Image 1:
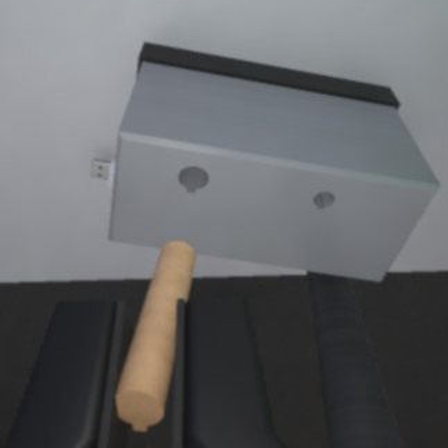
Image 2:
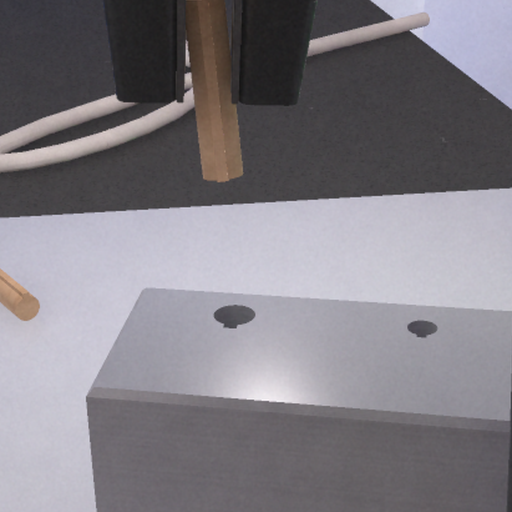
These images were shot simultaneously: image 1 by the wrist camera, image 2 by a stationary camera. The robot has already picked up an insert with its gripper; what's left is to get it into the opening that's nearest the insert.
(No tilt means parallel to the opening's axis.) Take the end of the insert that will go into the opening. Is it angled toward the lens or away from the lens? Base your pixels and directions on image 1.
Away from the lens
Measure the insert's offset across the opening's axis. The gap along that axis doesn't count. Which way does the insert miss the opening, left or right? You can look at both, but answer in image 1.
left
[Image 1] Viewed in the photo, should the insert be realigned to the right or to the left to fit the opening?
Right
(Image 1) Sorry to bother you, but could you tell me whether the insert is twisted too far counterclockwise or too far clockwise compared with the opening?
Counterclockwise
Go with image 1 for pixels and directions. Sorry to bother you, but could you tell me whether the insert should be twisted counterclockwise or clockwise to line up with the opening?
Clockwise
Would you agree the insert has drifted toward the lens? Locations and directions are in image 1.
Yes
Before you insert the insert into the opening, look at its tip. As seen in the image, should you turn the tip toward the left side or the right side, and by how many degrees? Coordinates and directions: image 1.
The left side, 6 degrees
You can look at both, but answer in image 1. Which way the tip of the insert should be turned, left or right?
It should be turned to the left.
